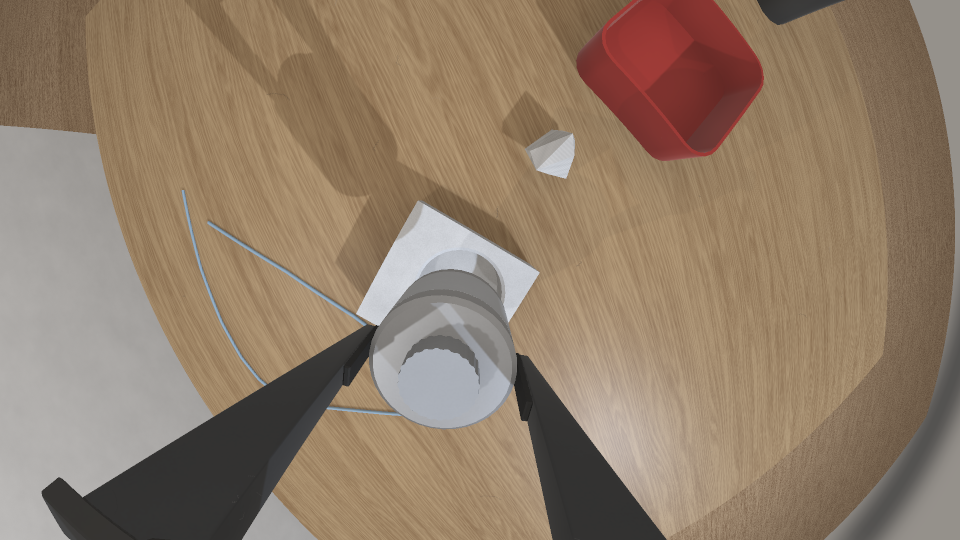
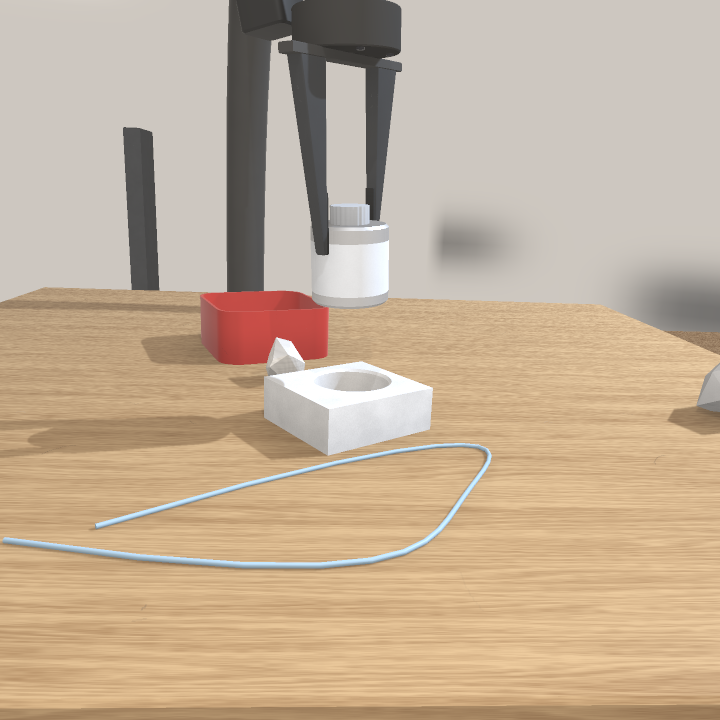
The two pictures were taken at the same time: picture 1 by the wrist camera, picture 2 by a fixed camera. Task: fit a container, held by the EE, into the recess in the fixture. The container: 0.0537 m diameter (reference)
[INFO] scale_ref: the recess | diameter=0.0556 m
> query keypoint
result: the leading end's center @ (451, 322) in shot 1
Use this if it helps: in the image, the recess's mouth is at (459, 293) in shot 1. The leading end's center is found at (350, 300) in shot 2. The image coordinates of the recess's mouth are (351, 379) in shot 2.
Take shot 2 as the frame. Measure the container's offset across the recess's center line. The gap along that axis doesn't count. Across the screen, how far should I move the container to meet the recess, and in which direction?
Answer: 2.9 mm to the right
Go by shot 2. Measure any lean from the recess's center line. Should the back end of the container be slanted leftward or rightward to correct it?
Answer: It should be slanted rightward.
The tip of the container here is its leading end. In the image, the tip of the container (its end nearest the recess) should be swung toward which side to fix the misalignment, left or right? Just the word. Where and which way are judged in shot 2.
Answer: left
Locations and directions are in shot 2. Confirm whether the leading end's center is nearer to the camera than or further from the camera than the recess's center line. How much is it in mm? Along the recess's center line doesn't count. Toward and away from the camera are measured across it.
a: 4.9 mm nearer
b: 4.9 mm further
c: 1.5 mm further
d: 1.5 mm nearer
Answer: a
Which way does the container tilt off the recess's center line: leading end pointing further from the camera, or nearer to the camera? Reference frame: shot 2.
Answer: further
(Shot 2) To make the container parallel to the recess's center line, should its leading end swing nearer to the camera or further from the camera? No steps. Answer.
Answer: nearer
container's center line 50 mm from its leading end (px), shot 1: (442, 365)
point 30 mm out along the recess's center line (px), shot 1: (460, 306)
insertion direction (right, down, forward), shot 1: [-0.09, -0.18, 0.98]
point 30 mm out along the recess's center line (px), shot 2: (352, 339)
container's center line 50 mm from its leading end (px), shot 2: (349, 229)
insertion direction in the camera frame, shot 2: [-0.04, 0.97, 0.26]
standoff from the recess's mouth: 59.4 mm
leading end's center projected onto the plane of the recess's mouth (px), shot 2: (347, 381)
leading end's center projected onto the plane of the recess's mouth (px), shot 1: (450, 292)
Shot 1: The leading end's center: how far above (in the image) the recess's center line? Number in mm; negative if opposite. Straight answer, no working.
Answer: 0.9
